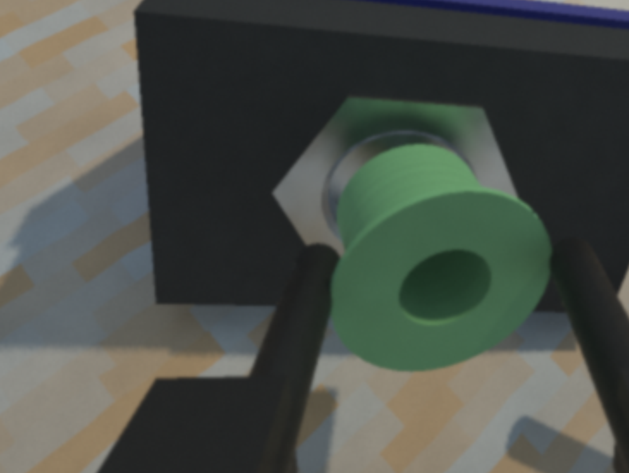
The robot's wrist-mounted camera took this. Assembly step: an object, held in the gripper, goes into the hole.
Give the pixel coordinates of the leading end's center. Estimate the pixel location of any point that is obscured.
(408,207)
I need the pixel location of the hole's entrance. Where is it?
(401,199)
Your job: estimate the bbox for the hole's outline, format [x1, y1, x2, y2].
[328, 137, 471, 255]
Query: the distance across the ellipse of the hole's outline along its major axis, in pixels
144 px
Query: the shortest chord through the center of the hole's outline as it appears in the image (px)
116 px
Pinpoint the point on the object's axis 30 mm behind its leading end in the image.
(442,280)
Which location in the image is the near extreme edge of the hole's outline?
(390,138)
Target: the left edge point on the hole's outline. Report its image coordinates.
(329,211)
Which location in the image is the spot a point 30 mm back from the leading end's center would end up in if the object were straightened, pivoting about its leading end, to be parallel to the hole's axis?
(421,284)
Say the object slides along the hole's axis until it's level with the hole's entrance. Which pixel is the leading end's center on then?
(404,183)
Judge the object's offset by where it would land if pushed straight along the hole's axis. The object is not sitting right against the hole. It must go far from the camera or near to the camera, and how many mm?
Far from the camera, by 5 mm.
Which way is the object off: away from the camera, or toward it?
toward
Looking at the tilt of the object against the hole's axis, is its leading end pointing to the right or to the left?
Left
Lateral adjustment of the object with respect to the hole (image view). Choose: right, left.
Left
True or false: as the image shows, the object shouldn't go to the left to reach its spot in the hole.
False
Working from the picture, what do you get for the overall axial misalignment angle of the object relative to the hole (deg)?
9°
